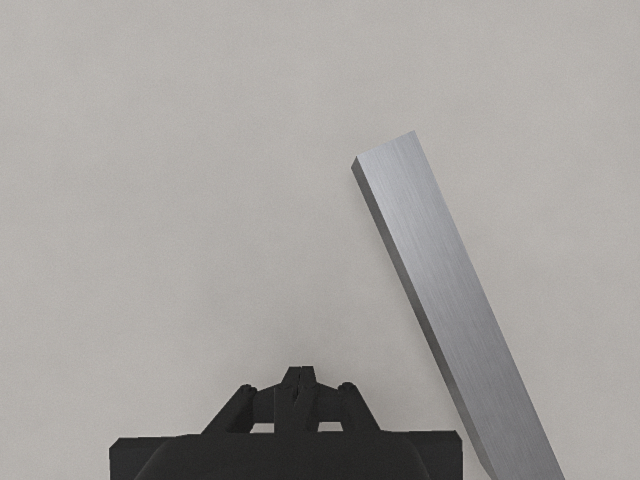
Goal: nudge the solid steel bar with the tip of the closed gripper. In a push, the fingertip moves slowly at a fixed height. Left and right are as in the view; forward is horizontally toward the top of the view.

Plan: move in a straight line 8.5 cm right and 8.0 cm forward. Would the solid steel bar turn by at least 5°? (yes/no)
yes

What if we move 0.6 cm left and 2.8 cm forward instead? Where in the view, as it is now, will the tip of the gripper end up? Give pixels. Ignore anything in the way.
(289, 317)
